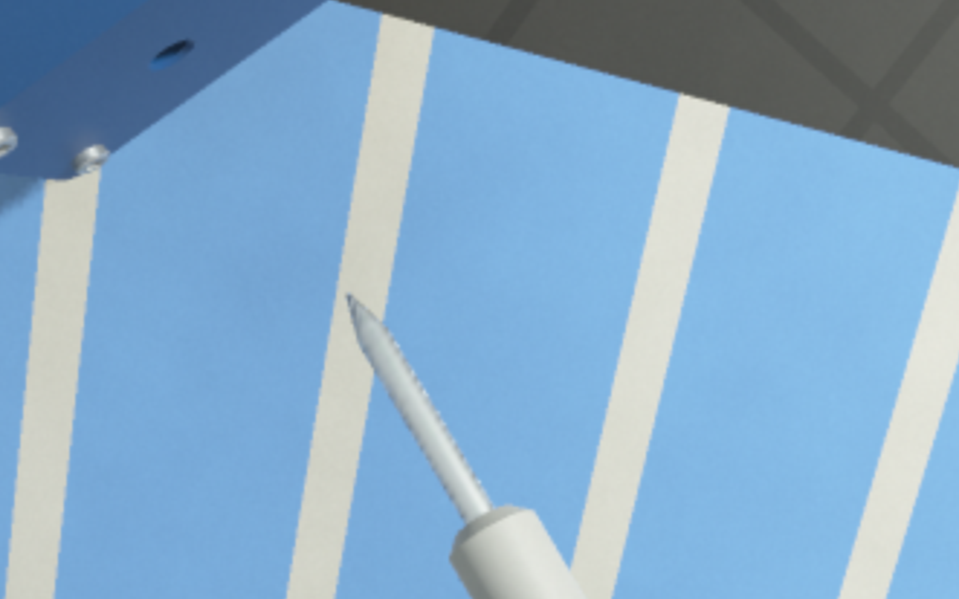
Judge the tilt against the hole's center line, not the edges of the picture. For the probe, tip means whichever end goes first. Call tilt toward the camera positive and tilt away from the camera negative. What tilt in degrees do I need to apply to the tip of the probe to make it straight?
+18°
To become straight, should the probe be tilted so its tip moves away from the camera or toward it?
It should be tilted so its tip moves toward the camera.
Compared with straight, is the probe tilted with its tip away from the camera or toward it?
It's tilted with its tip away from the camera.
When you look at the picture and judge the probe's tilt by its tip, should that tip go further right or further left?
The tip should go further left.
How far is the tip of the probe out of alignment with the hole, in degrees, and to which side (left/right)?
4 degrees, right
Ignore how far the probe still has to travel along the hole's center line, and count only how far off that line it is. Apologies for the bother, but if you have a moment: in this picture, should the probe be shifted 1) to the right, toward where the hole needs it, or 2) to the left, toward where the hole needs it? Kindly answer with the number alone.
2
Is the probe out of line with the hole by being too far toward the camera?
No
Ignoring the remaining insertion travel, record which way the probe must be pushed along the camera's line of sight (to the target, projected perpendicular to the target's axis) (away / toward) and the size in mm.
Toward, 2.0 mm
